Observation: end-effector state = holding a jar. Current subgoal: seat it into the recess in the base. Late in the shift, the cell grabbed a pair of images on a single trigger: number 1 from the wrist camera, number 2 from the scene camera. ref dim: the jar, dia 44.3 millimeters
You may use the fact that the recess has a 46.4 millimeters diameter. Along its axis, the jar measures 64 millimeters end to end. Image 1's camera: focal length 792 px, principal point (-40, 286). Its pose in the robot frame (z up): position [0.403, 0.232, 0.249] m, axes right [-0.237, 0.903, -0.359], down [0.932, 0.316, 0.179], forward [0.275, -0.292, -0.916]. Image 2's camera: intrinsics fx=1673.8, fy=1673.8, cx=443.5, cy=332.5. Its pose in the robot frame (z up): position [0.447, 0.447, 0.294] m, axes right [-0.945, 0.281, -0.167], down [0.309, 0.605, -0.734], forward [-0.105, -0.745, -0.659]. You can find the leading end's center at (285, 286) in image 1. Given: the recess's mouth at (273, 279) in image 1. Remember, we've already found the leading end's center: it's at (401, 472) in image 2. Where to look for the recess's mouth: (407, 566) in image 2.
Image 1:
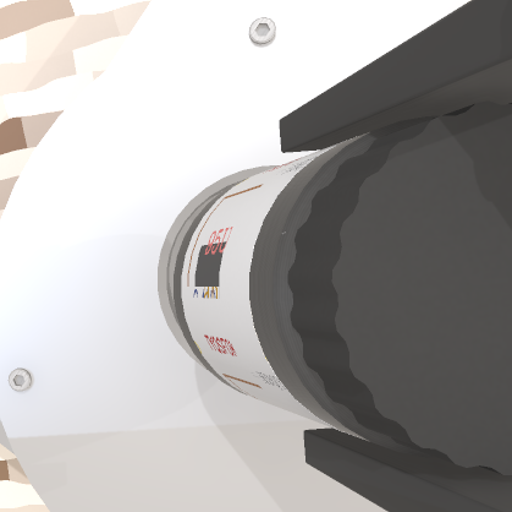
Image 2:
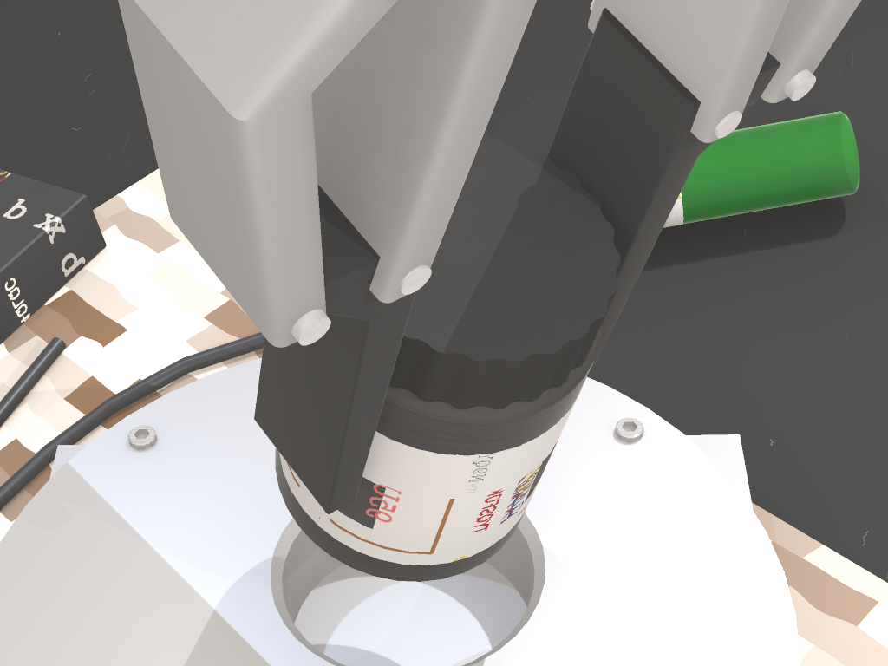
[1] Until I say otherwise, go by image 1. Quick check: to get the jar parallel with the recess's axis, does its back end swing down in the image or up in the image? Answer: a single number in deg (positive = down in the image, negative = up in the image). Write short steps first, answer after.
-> Leading end at (285, 286)
50 mm back along its center line: (442, 286)
If it were straight, that would be at (324, 311)
The difference has a component of 26.2 px up in the image
At about 7.63 px/mm, that's 26.2 / 7.63 = 3.4 mm
Its back end leans asin(3.4 / 50) = 4° that way, so its leading end points down in the image
Answer: 4
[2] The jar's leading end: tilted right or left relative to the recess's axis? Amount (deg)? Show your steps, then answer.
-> Leading end at (285, 286)
50 mm back along its center line: (442, 286)
If it were straight, that would be at (324, 311)
The difference has a component of 121.7 px right
At about 8.48 px/mm, that's 121.7 / 8.48 = 14.4 mm
Its back end leans asin(14.4 / 50) = 17° that way, so its leading end points left
Answer: left, 17°
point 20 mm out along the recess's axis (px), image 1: (282, 284)
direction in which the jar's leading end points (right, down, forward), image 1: [0.00, 0.00, 1.00]
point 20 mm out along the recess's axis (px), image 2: (402, 491)
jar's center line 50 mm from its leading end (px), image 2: (458, 299)
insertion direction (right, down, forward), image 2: [0.03, 0.74, 0.67]
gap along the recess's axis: 25.1 mm
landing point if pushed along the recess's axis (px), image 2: (407, 566)
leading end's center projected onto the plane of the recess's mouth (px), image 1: (273, 279)
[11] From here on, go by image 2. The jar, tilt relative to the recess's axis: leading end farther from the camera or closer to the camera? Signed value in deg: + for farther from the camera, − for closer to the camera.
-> 13
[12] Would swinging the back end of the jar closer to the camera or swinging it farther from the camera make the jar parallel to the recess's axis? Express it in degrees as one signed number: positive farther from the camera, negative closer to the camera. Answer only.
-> 13
